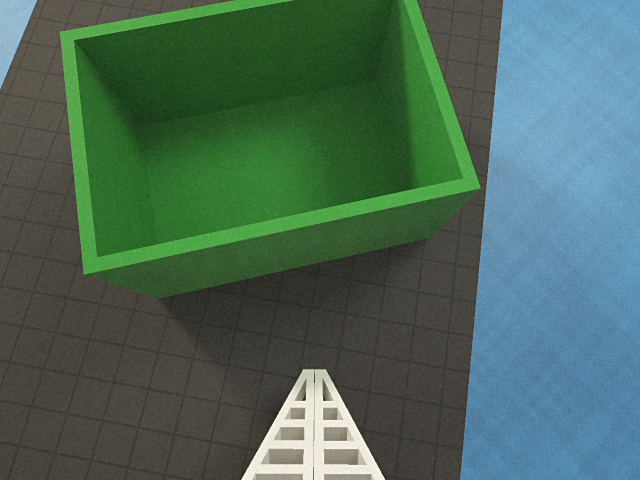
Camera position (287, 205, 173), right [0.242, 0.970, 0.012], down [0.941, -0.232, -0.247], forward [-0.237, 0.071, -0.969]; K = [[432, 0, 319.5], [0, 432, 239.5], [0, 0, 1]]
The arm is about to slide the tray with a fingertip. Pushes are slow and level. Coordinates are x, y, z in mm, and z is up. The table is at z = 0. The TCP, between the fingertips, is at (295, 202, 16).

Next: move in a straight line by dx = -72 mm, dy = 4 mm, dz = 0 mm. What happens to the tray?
It slides along with almost no turn.

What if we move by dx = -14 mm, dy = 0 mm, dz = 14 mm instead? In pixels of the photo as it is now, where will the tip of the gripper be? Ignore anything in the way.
(303, 332)

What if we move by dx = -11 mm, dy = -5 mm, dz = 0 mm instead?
(292, 346)

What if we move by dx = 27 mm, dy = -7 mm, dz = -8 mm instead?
(312, 456)

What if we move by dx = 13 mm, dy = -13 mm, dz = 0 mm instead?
(287, 423)
